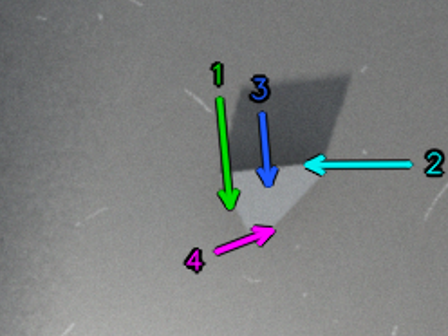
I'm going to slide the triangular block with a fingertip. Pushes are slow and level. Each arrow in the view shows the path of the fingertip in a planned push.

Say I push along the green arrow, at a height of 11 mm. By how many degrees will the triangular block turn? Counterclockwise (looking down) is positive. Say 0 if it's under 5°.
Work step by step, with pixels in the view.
The push goes from (219, 99) to (230, 206).
In the view, it goes mostly down.
The center of mass is at (267, 192).
The push's line passes left of the center of mass.
Pushing down, left of the center of mass, turns it counterclockwise.
Answer: 41
